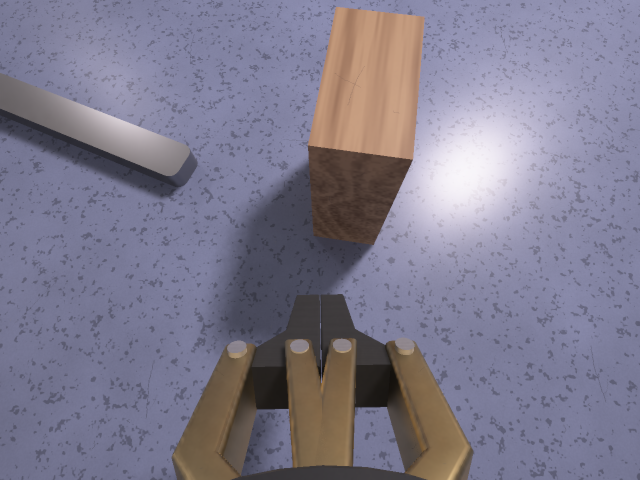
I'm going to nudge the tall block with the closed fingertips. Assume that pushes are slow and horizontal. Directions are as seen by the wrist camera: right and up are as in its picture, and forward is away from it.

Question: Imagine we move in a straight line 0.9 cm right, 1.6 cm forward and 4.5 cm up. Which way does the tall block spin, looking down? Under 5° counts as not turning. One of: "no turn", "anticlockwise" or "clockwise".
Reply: no turn
